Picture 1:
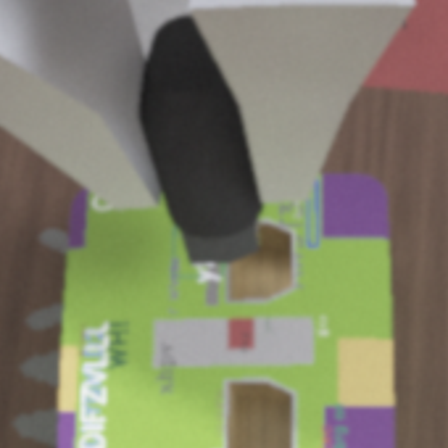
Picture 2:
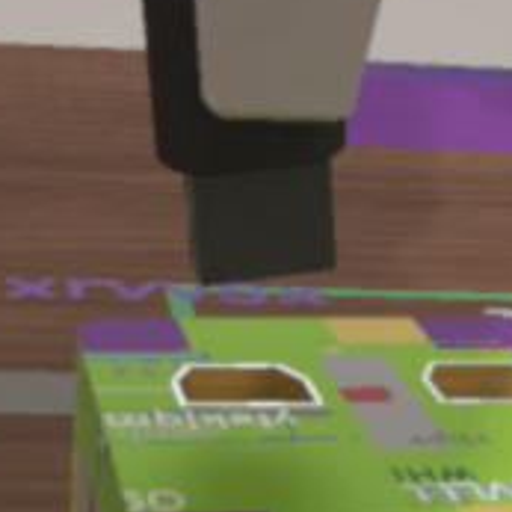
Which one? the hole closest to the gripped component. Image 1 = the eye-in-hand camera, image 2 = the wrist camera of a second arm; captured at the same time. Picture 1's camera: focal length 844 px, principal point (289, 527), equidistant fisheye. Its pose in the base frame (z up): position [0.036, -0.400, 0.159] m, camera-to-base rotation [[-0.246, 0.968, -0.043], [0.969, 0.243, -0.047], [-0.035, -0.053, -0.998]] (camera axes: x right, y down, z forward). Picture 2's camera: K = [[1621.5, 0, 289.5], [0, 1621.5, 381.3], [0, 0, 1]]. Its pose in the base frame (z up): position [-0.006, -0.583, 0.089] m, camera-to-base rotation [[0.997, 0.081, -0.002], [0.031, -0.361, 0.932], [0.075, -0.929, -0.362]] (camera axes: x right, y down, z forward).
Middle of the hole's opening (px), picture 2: (242, 384)
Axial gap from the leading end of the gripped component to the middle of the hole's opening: 15 mm

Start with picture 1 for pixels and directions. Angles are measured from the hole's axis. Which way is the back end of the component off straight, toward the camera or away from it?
Away from the camera, by 8°.
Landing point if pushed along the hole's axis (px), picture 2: (249, 399)
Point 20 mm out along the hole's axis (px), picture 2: (255, 203)
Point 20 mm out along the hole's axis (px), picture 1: (251, 211)
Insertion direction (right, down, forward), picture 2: [-0.07, 0.93, 0.36]
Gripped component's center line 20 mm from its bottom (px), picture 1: (209, 147)
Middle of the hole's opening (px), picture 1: (260, 260)
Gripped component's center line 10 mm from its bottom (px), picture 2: (252, 167)
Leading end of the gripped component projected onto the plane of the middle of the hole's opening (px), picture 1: (235, 260)

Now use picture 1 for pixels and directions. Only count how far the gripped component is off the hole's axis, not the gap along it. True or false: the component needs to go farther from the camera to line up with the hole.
False

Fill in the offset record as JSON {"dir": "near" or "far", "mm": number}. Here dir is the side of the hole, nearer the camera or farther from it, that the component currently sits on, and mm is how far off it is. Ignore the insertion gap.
{"dir": "far", "mm": 1}
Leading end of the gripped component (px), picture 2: (259, 263)
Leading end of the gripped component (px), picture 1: (225, 225)

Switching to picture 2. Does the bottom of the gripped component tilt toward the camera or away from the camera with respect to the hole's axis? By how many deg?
2° away
